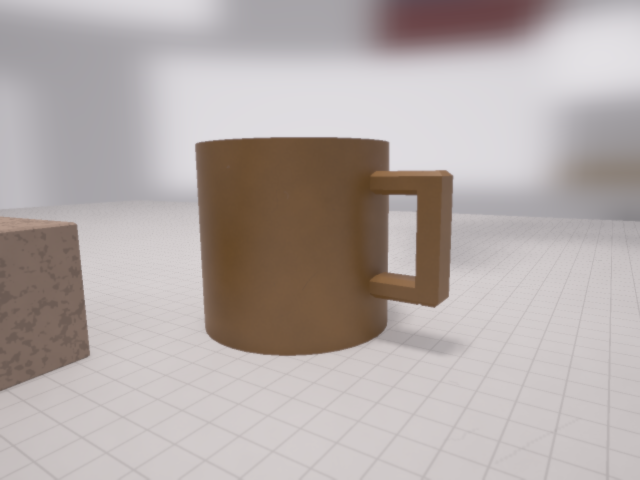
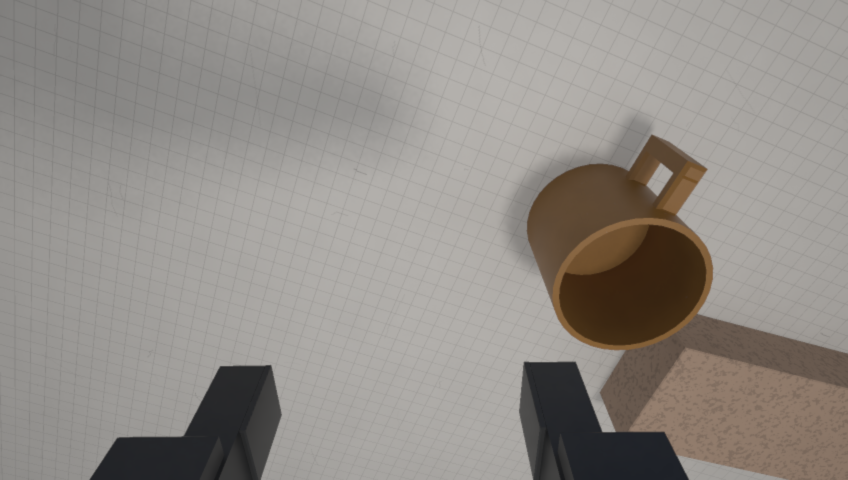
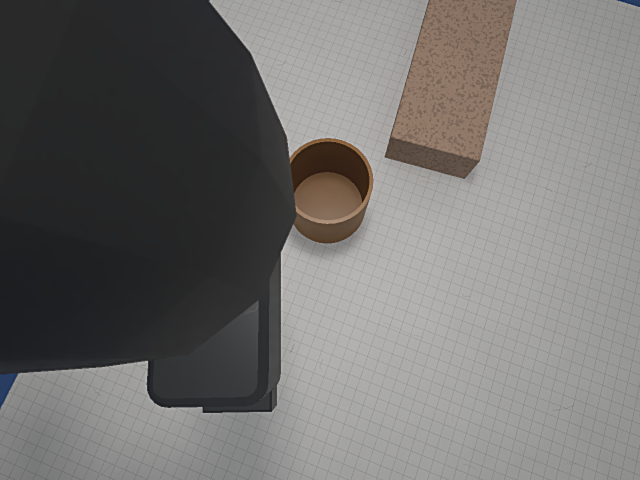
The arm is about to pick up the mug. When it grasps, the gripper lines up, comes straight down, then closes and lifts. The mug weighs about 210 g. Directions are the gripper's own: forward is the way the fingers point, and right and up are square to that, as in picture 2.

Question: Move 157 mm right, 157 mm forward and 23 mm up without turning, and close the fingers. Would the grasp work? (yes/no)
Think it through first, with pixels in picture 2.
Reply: Open fingertips: (638, 139) and (770, 137)
Their height above the table: 42 mm
Way in: clear.
The fingers overlap it by 26 mm from their tips.
They only catch its edge, so the first finger pushes it aside.
Answer: no
